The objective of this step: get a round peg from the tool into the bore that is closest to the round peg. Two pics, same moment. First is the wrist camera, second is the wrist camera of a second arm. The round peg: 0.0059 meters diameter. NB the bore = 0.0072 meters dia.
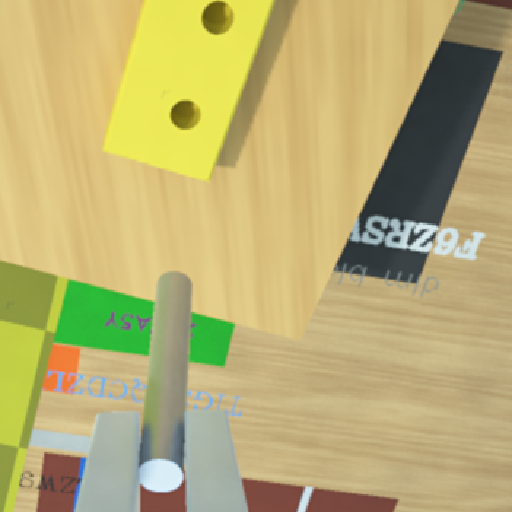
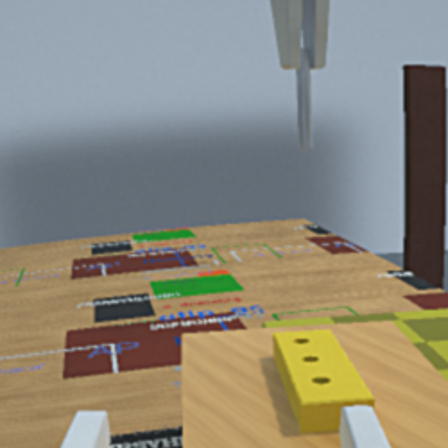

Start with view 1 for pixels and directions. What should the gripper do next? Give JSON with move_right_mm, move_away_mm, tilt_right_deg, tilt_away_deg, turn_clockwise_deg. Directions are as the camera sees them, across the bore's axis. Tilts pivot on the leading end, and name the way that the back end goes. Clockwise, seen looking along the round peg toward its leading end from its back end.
{"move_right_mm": 3.4, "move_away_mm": 1.4, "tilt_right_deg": 3, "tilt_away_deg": -5, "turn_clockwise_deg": 0}
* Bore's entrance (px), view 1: [185, 115]
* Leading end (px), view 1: [174, 286]
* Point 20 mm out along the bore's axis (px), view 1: [187, 147]
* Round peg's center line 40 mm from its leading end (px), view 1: [161, 463]
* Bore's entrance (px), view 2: [301, 340]
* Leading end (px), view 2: [305, 148]
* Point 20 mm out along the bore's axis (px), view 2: [300, 297]
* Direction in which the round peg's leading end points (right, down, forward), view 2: [0.04, 0.96, 0.29]
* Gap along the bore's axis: 83.1 mm
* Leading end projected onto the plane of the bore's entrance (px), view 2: [309, 340]
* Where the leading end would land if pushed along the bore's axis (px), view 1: [170, 109]
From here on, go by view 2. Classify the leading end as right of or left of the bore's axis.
Right
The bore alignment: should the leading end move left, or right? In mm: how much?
Left, 3.6 mm
